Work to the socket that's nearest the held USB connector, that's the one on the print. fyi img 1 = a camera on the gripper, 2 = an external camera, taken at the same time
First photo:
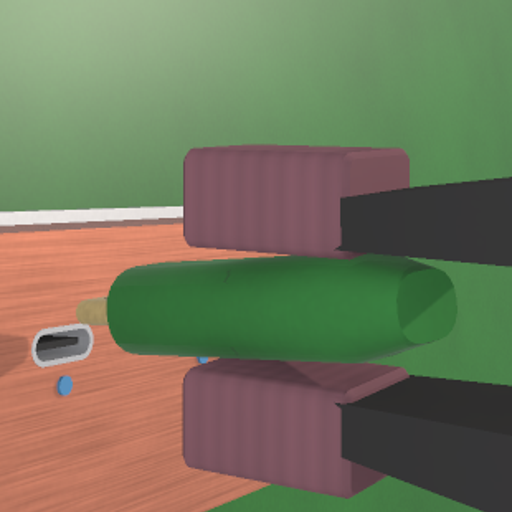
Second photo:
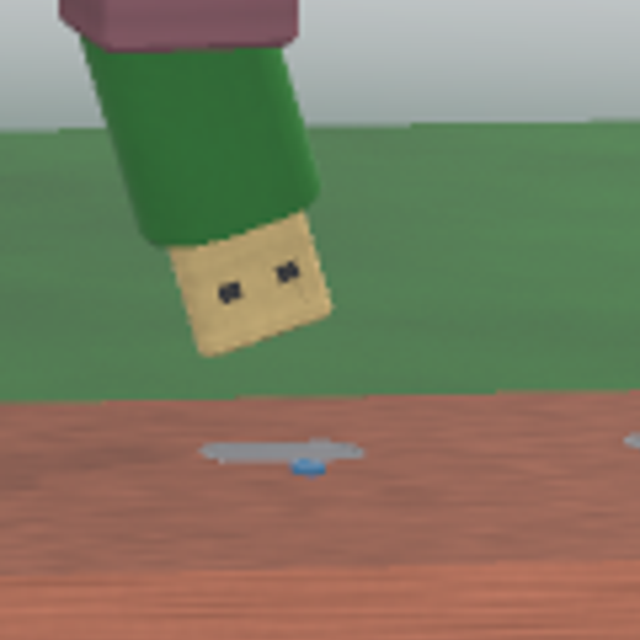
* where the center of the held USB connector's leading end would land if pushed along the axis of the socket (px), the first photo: (65, 306)
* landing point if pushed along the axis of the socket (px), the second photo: (263, 433)
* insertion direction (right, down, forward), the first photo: [-0.86, 0.07, 0.50]

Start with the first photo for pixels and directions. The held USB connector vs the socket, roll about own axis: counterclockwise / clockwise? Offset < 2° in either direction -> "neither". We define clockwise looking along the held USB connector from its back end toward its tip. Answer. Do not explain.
counterclockwise

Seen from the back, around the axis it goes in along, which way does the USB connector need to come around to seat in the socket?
Clockwise

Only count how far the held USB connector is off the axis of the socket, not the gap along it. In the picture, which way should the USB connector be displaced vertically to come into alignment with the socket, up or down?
Down
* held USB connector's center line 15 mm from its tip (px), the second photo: (193, 86)
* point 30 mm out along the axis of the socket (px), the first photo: (314, 359)
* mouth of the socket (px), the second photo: (282, 451)
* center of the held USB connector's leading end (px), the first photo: (109, 308)

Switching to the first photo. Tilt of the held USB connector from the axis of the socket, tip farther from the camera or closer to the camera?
farther
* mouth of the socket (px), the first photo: (63, 344)

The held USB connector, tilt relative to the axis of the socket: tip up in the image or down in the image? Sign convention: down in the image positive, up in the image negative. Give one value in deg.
1.1
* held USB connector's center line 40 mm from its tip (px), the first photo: (396, 305)
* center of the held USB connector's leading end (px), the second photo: (266, 333)

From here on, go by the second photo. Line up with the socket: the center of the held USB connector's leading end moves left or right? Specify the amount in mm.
right, 1.1 mm
